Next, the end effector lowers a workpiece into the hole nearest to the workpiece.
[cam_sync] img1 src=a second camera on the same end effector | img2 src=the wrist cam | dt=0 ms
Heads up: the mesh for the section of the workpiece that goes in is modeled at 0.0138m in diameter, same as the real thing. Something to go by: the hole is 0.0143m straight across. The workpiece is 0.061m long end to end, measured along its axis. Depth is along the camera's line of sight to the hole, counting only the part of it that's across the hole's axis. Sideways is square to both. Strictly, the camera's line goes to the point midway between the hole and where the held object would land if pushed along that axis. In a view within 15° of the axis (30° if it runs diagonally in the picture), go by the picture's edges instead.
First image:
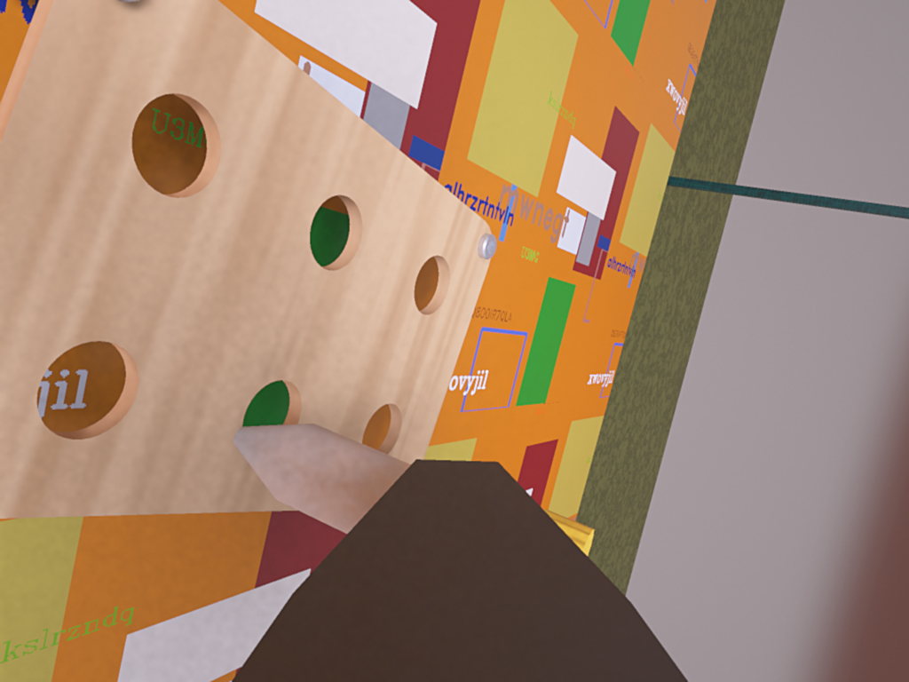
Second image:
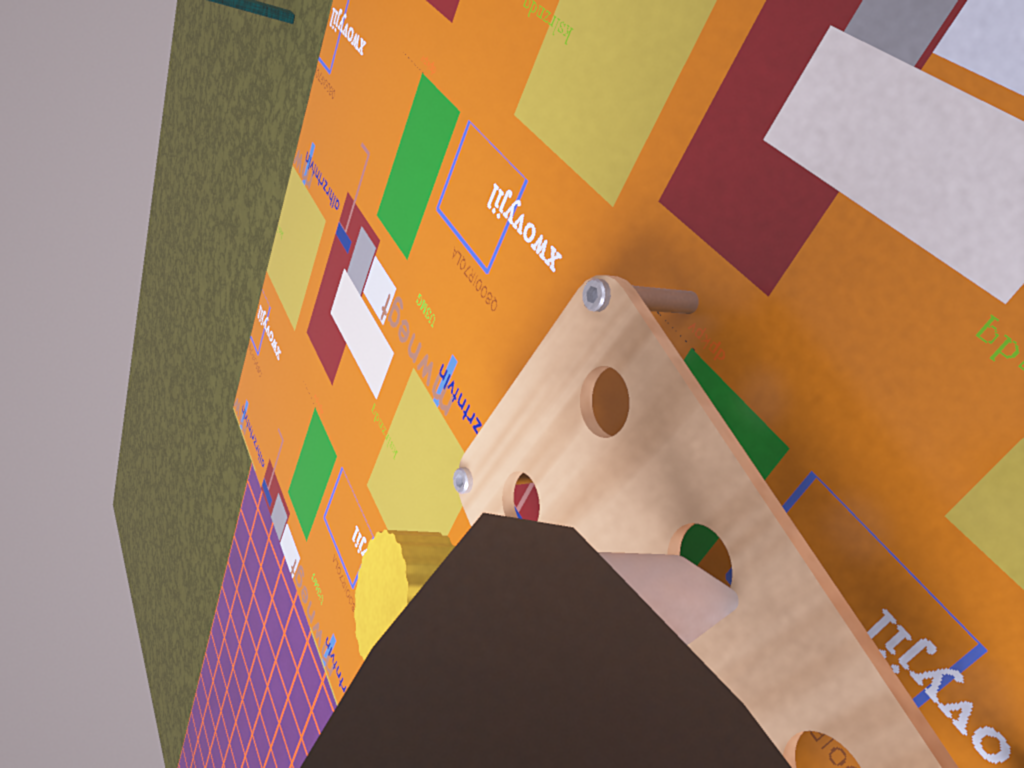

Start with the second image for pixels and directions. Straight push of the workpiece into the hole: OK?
Not yet. Tilt the workpiece's tail end 10° down in the image and 2° closer to the camera, pivoting on its leading end. Move the workpiece 6.7 mm up in the image and 6.1 mm farther from the camera. Then slide it straight in.
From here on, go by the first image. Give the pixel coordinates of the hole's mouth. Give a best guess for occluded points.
(273, 417)
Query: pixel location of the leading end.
(240, 436)
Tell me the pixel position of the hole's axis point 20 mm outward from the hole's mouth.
(353, 453)
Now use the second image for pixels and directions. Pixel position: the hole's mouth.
(698, 564)
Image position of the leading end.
(730, 599)
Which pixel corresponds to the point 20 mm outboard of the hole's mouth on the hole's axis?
(614, 583)
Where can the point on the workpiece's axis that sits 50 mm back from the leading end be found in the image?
(458, 600)
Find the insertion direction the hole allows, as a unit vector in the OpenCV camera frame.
[0.81, -0.01, 0.59]
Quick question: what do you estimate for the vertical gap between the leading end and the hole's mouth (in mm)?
1.9 mm
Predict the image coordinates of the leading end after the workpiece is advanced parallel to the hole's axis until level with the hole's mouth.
(737, 597)
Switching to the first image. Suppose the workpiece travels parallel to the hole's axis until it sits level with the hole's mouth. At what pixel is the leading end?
(233, 432)
